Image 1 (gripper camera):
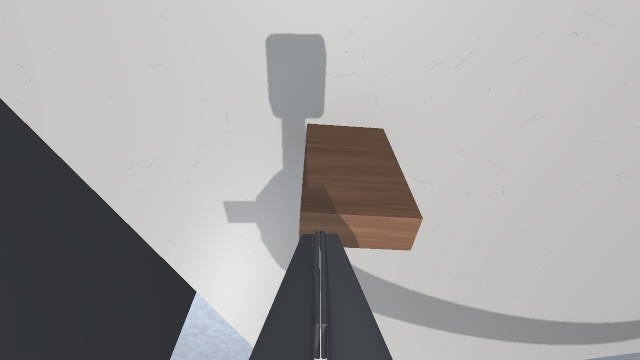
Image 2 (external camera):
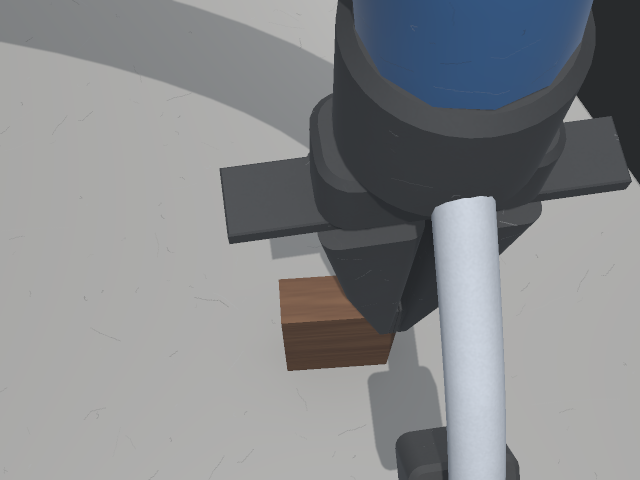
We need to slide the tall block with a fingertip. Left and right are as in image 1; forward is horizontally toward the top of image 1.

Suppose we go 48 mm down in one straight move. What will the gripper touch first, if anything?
The tall block
